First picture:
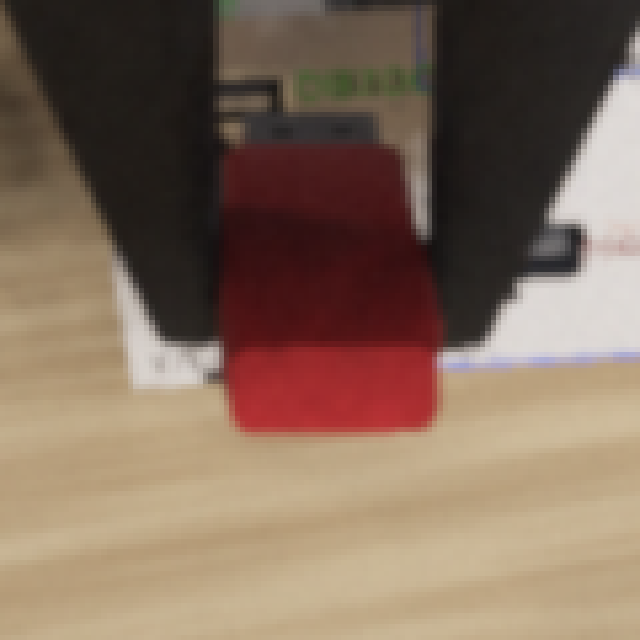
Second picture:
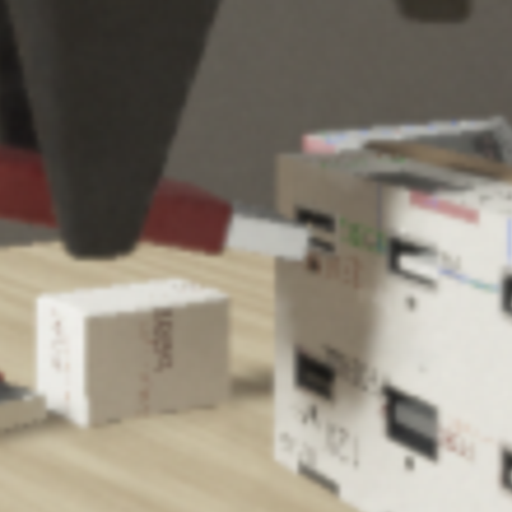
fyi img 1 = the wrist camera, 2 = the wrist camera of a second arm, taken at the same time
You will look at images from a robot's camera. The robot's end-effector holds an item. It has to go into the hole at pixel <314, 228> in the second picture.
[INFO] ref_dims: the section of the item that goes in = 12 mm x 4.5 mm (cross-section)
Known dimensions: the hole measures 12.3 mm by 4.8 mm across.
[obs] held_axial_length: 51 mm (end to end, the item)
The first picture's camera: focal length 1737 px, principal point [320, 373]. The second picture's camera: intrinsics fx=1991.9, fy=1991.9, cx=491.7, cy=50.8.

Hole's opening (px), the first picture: [219, 101]
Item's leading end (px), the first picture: [309, 134]
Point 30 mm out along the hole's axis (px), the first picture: [213, 298]
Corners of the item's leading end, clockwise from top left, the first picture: [243, 111], [375, 110], [374, 156], [244, 157]
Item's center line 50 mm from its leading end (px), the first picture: [334, 385]
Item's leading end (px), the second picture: [288, 235]
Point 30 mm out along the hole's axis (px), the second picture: [107, 245]
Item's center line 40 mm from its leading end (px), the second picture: [1, 181]
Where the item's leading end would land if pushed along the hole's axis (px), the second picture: [342, 230]
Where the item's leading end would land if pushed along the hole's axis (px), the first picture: [307, 86]
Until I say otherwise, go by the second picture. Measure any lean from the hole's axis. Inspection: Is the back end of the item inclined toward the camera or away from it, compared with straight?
The back end is inclined 4° toward the camera.
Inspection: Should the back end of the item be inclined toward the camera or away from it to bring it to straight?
The back end should be inclined 4° away from the camera.
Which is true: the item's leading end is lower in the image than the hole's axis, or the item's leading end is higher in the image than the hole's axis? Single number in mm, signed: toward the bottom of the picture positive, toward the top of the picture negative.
1
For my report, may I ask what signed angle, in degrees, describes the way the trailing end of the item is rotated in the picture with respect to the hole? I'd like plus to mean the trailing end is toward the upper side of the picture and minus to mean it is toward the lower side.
+14°
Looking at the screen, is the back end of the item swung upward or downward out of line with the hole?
upward
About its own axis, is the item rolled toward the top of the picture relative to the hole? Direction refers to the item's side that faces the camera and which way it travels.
No
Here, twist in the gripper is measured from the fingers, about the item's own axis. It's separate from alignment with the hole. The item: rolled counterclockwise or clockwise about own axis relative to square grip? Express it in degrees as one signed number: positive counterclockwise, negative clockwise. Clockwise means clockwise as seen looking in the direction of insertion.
0
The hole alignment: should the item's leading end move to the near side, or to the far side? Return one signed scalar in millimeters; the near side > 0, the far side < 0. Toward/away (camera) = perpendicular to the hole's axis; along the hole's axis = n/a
-9
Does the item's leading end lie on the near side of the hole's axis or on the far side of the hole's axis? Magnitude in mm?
Near side, 9 mm
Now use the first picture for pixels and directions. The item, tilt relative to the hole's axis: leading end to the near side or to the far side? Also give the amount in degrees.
Far side, 14°
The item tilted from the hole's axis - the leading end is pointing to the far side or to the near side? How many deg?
Far side, 14°
